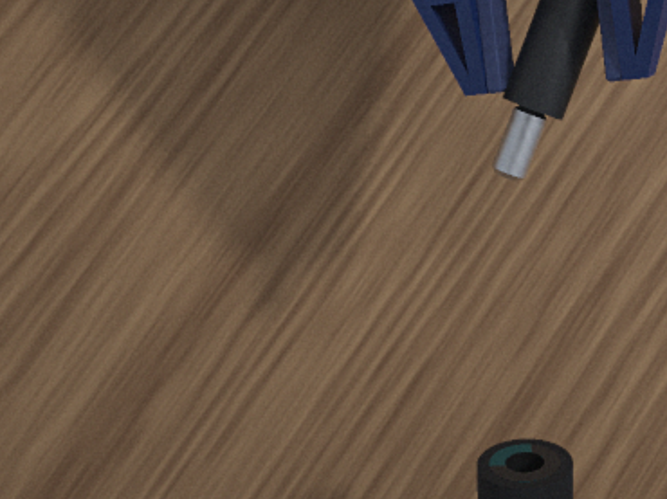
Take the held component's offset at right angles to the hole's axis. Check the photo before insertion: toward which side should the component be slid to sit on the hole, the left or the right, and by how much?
The right, 2 mm

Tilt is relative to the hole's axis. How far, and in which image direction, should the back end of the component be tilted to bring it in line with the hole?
22° to the left

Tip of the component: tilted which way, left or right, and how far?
22° to the left

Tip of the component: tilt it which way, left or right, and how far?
22° to the right

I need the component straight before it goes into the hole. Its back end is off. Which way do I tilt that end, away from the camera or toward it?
Toward the camera.

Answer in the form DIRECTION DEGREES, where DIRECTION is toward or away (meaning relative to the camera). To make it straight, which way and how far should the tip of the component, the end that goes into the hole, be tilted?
away 2
